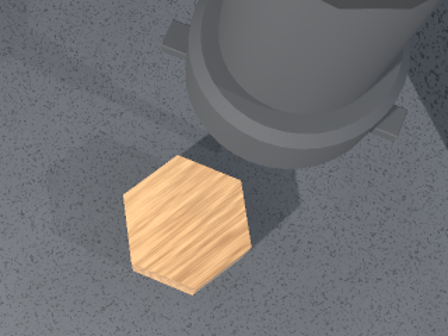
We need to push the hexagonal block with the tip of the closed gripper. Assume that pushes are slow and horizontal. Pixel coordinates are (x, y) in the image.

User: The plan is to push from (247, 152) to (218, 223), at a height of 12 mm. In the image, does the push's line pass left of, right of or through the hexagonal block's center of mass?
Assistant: Right of it

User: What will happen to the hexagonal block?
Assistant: It slides, and turns clockwise by about 15° (seen from above).
